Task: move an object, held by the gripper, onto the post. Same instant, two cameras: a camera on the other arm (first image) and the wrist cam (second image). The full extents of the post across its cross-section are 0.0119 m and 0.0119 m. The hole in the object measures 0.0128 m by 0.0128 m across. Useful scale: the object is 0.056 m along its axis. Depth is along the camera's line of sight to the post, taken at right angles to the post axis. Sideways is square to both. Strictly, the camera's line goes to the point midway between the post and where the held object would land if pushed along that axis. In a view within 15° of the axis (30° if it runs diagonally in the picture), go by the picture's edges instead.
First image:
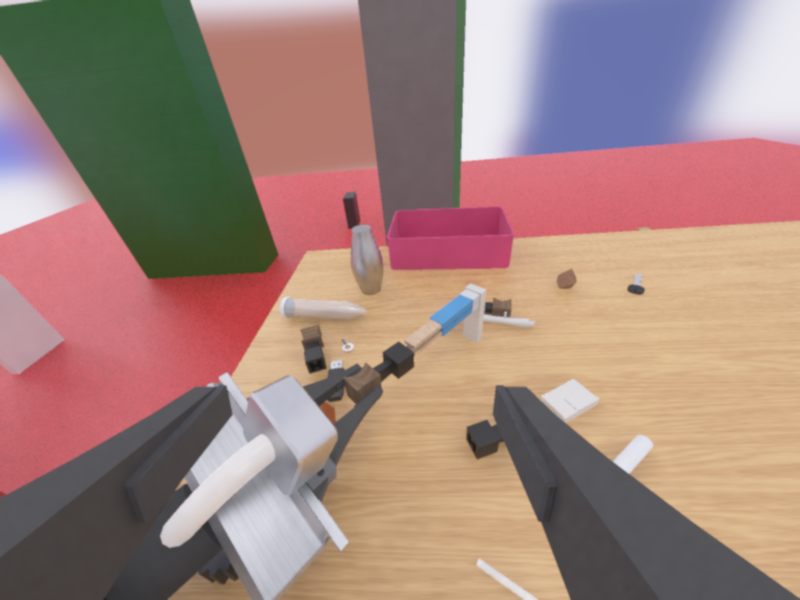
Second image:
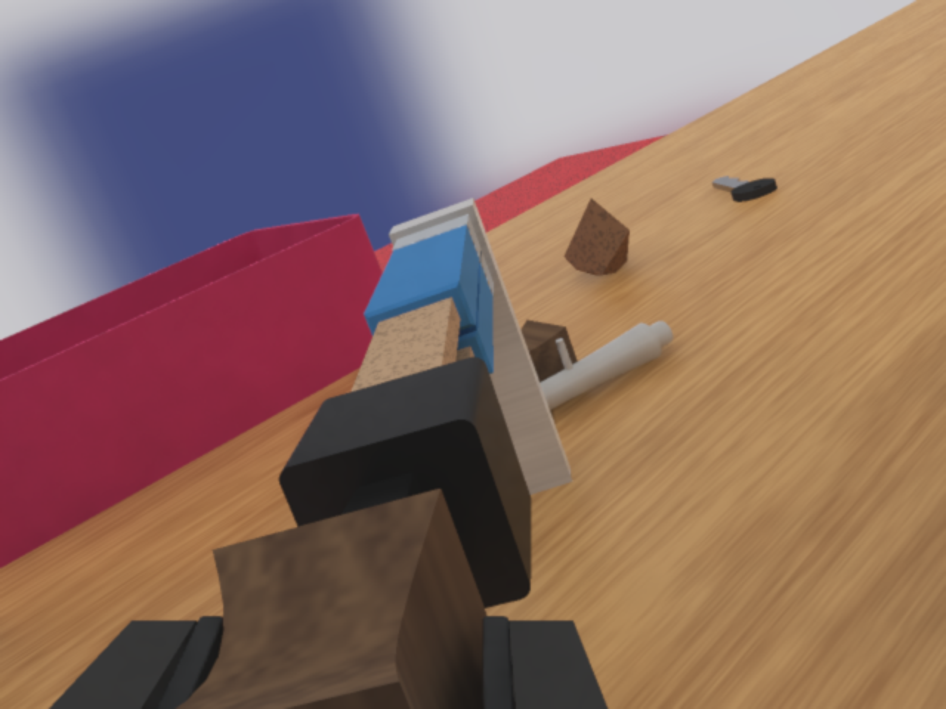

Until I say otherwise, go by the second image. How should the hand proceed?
Tilt the object's tail end 3° right, pivoting on its leading end. Move the object 2.3 mm left and 1.3 mm away from the camera. Then slide it straight on.

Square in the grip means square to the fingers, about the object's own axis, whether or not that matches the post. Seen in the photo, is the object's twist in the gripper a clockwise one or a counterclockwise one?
It's a counterclockwise twist.

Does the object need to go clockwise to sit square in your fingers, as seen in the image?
Yes
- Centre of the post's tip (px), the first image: [409, 348]
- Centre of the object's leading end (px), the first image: [406, 354]
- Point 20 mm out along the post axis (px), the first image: [392, 361]
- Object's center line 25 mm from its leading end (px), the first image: [383, 370]
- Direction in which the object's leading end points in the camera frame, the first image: [0.73, -0.43, 0.53]
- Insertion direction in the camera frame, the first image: [0.70, -0.46, 0.54]
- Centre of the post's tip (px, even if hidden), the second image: [410, 437]
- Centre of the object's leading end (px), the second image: [427, 454]
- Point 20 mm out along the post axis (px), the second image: [393, 520]
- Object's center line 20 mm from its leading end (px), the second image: [402, 546]
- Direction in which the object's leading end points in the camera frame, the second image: [0.06, -0.31, 0.95]
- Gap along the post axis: 6.6 mm
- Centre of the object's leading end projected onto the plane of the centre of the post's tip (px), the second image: [430, 431]
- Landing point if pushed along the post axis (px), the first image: [411, 349]
